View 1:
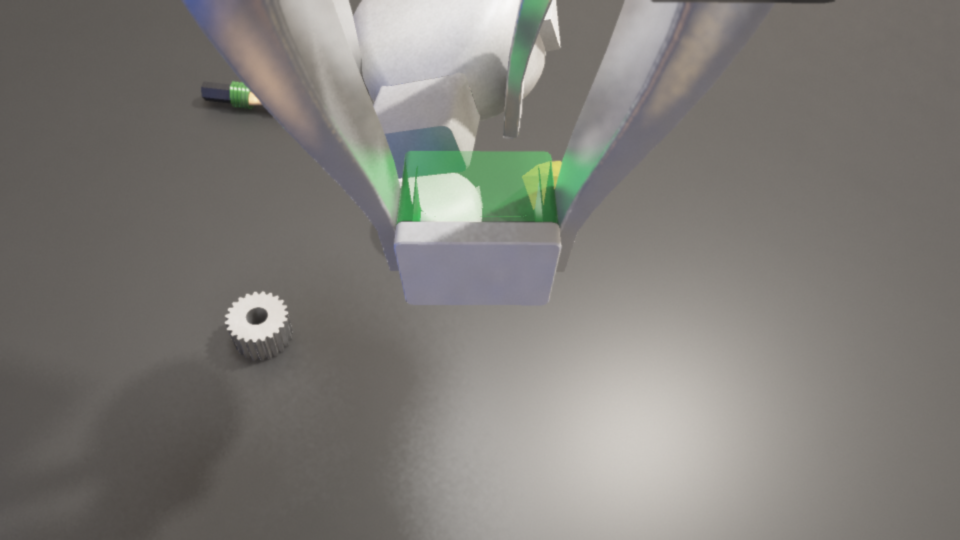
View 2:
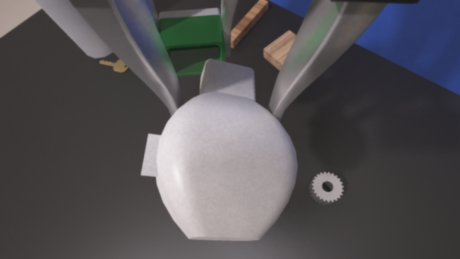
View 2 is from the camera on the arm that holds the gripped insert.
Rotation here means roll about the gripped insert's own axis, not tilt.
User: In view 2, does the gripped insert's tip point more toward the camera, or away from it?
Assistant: away
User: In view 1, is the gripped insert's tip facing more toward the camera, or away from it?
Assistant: toward
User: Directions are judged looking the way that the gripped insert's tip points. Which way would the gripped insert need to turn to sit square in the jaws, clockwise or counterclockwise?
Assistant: counterclockwise
